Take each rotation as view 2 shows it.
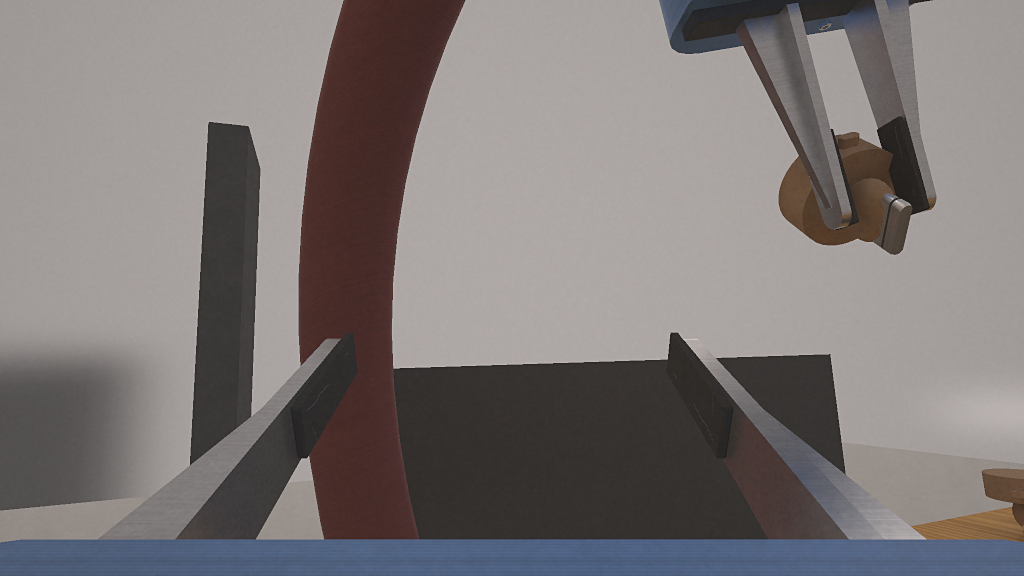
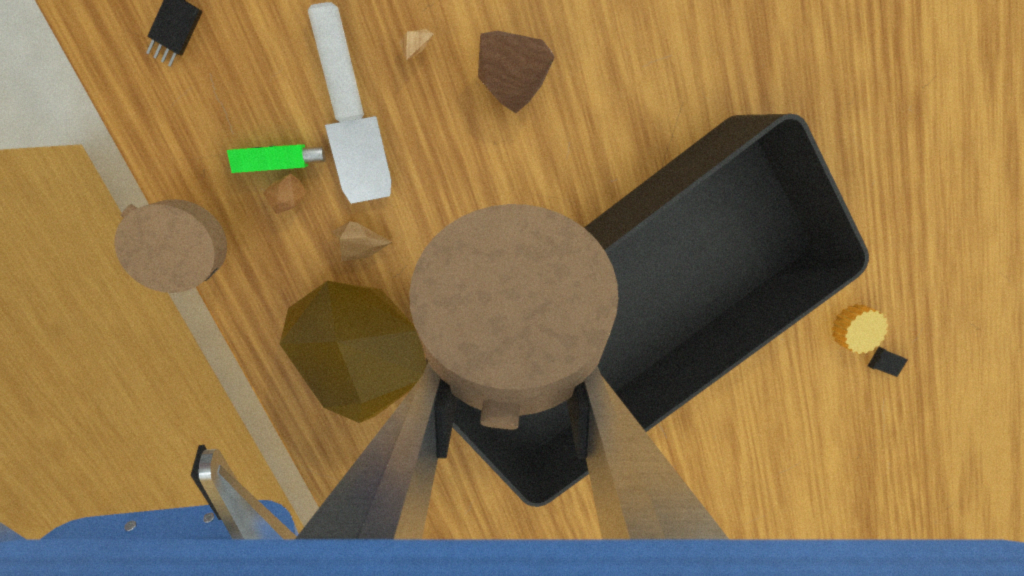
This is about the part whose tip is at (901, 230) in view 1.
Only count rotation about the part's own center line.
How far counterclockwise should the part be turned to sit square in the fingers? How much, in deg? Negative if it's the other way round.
7

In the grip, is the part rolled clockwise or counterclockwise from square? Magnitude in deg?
clockwise, 7 degrees
